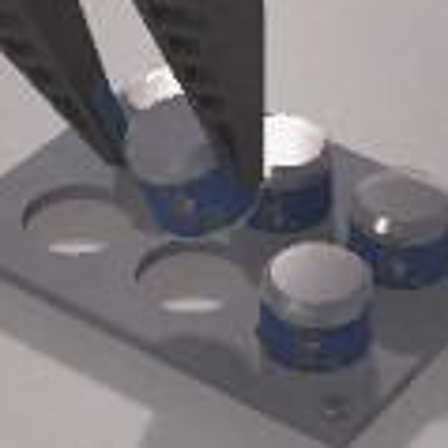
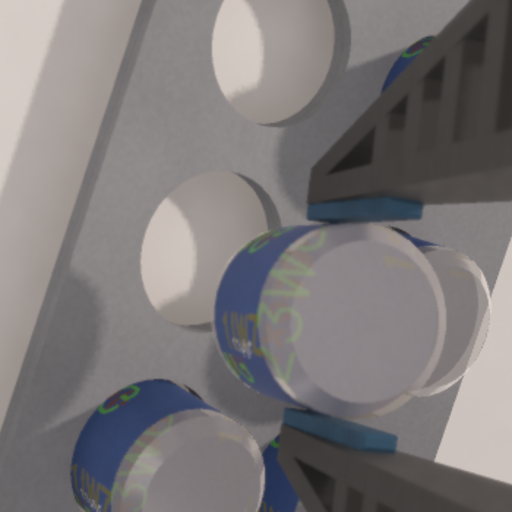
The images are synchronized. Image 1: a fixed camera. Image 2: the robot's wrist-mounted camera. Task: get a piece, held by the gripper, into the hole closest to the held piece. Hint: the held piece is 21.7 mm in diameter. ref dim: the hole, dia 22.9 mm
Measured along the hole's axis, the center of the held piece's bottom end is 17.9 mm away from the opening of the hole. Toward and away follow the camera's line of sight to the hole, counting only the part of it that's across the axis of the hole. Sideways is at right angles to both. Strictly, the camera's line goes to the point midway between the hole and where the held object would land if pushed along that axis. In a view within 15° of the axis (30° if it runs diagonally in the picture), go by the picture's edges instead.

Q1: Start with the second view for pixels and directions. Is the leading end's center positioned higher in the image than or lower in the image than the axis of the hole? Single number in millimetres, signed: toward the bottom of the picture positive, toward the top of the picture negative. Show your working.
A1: Leading end at x=287, y=312, hole at x=214, y=252
Gap along the axis ≈ 17.9 mm
Pushed straight in, it lands at x=214, y=279
Its miss has a component of 24.0 px toward the bottom of the picture
Scale that way ≈ 7.23 px/mm
Offset = 24.0 / 7.23 = 3.3 mm
So: 3.3

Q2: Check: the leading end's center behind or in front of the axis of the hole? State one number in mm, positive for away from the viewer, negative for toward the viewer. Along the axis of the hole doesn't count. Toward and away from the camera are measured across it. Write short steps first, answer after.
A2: The second view: leading end at x=287, y=312, hole at x=214, y=252
The first view: leading end at x=210, y=207, hole at x=193, y=273
Let g be the gap along the axis, d the offset away from the second view's camera, and s the offset downward in the second view
s ≈ 3.3 mm
In the second view it looks 11.4 mm out along the axis: 0.56 g + 0.83 d - 0.01 s = 11.4
In the first view it looks 3.6 mm across the axis (right is positive): 0.7 d + 0.71 s = 3.6
Solving: g = 17.8 mm, d = 1.8 mm
So: 1.8

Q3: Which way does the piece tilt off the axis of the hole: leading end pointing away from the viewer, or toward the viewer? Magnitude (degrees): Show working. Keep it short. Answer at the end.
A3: If it were straight, the piece would be seen about 38° from end-on
It's seen about 22° from end-on
Its back end leans 38 - 22 = 16° toward the viewer, so its leading end points away from the viewer
So: 16° away

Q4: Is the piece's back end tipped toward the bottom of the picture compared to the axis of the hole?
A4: No
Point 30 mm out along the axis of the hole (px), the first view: x=191, y=155
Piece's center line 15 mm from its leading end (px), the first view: x=187, y=155
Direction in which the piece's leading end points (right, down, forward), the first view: [0.22, 0.69, 0.69]
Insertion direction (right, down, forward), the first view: [-0.06, 0.81, 0.59]
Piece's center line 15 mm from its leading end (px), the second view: x=335, y=318
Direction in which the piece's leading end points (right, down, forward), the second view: [-0.30, 0.02, 0.95]
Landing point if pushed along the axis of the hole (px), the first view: x=211, y=276

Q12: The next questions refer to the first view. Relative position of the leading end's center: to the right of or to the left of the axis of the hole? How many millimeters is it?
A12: 3.7 mm right
